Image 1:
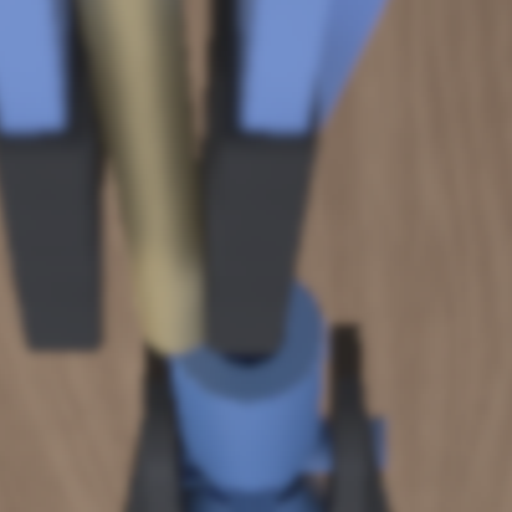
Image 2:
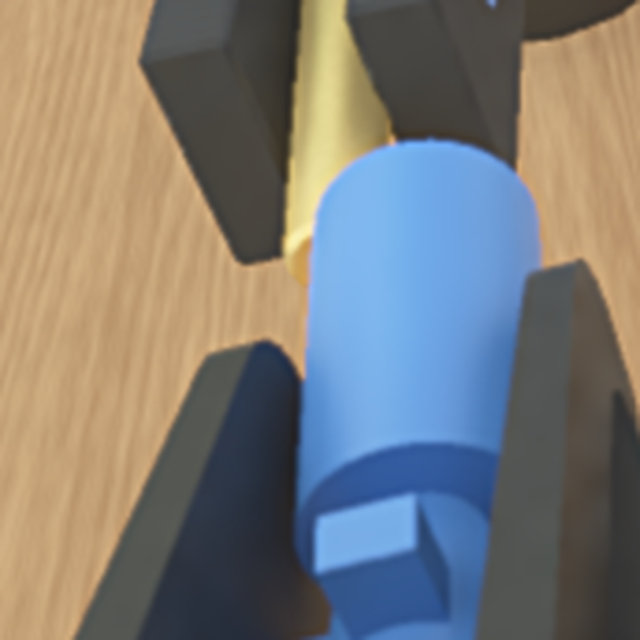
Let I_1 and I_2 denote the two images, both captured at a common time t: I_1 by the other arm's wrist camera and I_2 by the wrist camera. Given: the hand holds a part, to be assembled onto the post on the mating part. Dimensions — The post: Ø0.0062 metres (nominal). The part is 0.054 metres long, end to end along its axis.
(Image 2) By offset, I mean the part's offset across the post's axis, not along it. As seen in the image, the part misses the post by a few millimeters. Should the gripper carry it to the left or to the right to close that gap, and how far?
To the left, 5 mm
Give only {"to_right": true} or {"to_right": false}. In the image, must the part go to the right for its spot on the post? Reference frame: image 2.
{"to_right": false}
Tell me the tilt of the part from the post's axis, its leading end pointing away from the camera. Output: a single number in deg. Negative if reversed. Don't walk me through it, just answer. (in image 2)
0
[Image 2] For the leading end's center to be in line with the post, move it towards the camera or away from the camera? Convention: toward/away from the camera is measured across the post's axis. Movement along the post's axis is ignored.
away
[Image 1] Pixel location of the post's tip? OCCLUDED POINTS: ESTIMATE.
(176, 321)
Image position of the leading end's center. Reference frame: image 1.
(247, 331)
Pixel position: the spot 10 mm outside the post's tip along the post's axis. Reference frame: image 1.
(182, 364)
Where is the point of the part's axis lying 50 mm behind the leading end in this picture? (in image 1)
(254, 503)
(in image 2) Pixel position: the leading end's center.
(426, 226)
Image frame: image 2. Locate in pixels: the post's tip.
(335, 261)
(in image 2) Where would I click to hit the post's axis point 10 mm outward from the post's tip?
(330, 380)
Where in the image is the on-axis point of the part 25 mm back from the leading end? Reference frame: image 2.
(428, 551)
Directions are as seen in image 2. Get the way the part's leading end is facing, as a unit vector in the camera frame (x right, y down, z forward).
[-0.08, -0.57, 0.82]
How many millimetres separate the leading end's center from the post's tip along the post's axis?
0 mm
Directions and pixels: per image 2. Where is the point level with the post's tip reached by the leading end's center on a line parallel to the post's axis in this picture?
(426, 225)
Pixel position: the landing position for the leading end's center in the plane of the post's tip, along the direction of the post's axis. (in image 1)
(247, 330)
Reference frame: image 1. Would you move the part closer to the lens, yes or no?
No
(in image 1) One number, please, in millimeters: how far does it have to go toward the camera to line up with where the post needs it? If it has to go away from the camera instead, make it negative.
-1 mm
